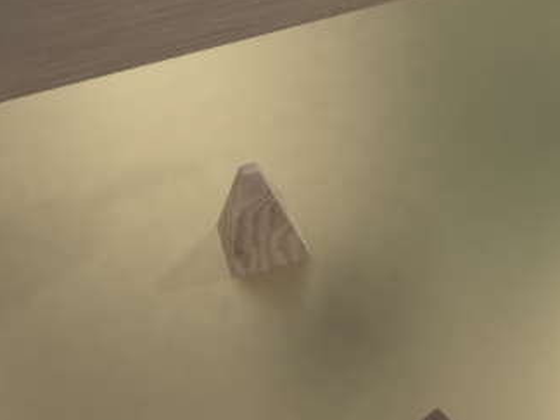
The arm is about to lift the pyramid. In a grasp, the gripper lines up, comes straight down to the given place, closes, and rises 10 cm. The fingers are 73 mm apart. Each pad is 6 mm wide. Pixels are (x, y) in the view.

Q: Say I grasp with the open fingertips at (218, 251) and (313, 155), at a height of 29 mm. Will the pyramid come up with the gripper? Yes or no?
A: No
